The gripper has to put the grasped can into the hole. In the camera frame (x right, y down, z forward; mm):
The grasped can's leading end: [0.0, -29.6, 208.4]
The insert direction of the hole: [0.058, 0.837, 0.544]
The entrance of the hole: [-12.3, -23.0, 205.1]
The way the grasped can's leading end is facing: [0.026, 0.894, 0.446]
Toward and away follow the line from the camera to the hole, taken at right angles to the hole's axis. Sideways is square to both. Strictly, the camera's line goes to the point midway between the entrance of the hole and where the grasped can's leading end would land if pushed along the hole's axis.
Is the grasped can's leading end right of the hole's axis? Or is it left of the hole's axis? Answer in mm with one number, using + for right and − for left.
+13

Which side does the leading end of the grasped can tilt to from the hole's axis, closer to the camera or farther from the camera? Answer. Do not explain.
Closer

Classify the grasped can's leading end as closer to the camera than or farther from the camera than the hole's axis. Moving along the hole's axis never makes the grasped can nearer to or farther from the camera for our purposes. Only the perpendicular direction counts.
Farther

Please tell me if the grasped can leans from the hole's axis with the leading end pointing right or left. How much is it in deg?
2.2 deg left
